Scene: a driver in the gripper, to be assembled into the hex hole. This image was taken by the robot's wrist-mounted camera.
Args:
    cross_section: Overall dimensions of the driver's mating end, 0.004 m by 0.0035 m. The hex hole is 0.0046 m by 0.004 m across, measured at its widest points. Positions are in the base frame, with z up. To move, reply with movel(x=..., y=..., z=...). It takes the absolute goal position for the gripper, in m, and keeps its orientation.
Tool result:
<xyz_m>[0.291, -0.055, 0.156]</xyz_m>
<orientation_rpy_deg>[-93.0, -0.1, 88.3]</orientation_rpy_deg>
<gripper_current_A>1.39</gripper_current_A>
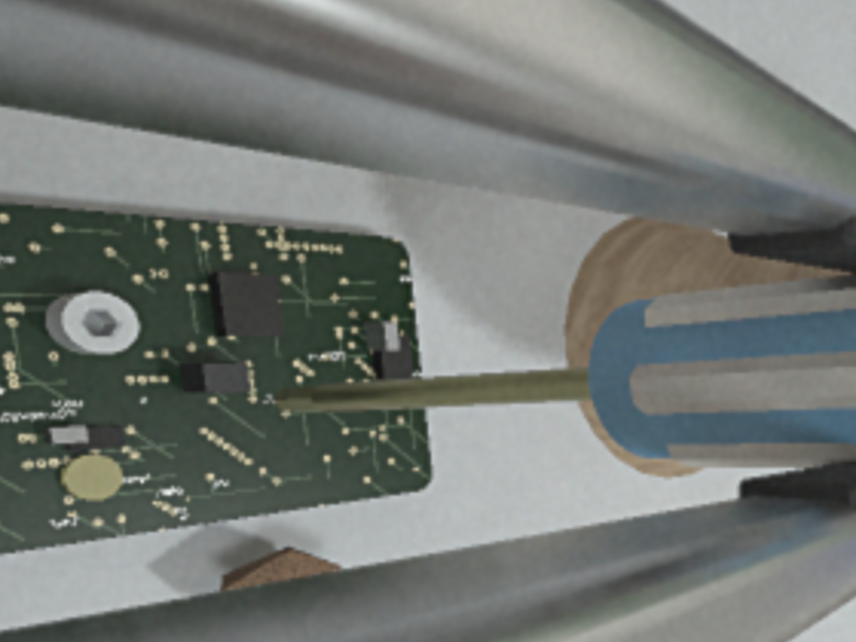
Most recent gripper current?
1.39 A
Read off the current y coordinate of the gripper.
-0.055 m
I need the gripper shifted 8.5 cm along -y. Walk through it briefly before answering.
Now at [0.291, -0.055, 0.156]
Move by [0.000, -0.085, 0.000]
x: 0.291 + 0.000 = 0.291
y: -0.055 - 0.085 = -0.140
z: 0.156 + 0.000 = 0.156
So: movel(x=0.291, y=-0.140, z=0.156)
